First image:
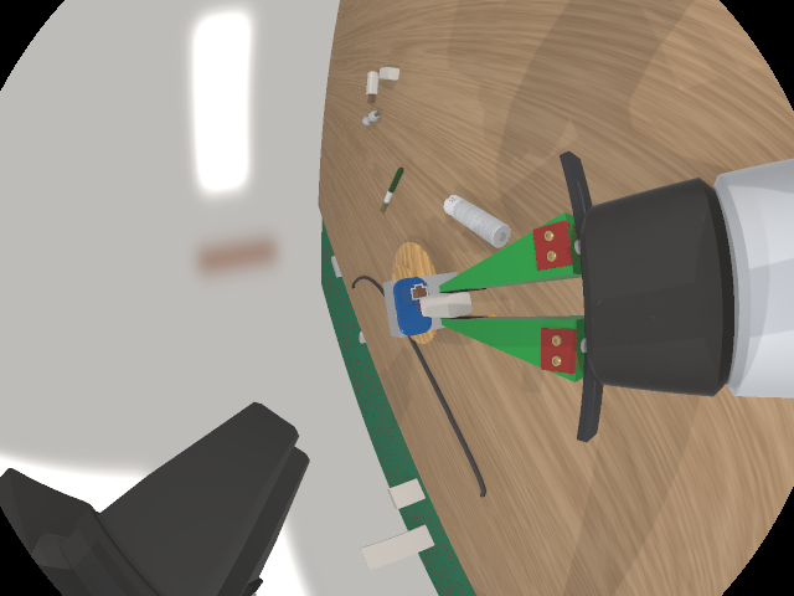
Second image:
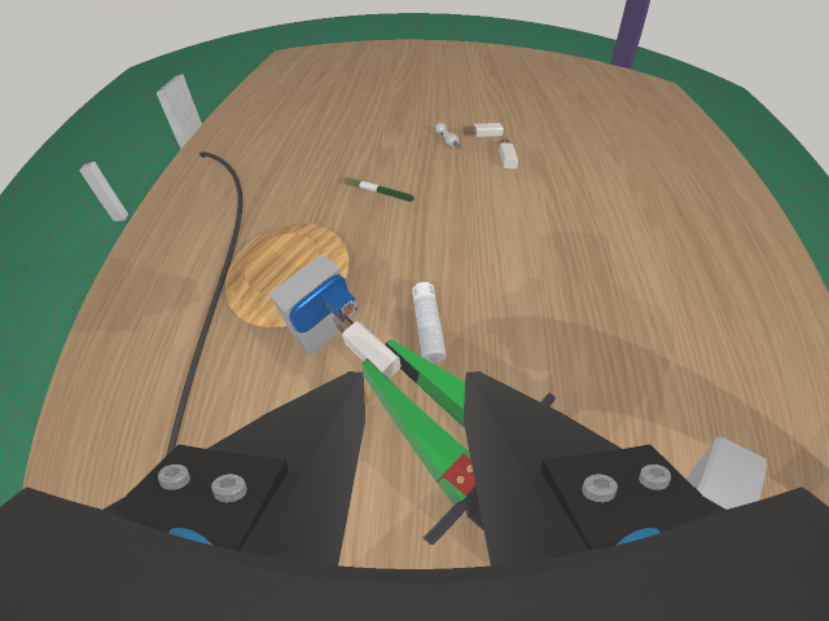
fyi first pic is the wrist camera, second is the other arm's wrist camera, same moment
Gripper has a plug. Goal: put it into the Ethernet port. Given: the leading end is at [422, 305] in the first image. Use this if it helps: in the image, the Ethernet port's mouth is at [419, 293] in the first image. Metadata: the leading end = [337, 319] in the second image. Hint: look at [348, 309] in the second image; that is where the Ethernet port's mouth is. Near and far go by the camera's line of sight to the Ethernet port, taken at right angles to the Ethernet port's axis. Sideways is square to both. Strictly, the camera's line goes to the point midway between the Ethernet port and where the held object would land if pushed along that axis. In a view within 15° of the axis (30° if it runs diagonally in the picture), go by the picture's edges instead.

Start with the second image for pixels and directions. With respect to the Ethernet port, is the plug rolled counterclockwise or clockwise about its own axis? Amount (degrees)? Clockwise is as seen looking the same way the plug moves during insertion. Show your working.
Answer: Across its leading end, its midline runs from [332, 323] to [342, 315]
Matched to the Ethernet port, that would run from [332, 323] to [342, 315]
So it's rolled about 0°
Answer: 0°
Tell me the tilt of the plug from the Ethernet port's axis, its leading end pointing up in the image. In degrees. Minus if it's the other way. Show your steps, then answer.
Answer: Leading end at [337, 319]
50 mm back along its center line: [388, 366]
If it were straight, that would be at [389, 367]
The difference has a component of 0.5 px up in the image
At about 1.62 px/mm, that's 0.5 / 1.62 = 0.3 mm
Its back end leans asin(0.3 / 50) = 0° that way
Answer: 0
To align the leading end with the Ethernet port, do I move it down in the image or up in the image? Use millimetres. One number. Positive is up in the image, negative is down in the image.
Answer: 9.8
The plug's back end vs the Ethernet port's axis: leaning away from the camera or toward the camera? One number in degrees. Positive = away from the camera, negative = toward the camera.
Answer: -2
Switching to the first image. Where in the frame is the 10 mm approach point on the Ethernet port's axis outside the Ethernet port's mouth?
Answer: [425, 292]
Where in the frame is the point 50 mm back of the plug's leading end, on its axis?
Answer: [457, 304]
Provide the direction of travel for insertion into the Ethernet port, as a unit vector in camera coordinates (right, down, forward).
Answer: [-0.36, 0.05, 0.93]
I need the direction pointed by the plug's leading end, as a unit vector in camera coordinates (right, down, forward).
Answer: [-0.33, 0.04, 0.94]
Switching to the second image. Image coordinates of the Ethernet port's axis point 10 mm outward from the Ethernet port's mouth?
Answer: [357, 318]
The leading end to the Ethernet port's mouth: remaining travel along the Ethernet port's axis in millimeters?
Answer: 0.4 mm
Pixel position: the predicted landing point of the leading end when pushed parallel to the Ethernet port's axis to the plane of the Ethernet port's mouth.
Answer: [337, 319]
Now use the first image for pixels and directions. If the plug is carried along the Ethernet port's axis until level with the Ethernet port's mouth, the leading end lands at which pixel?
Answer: [422, 305]
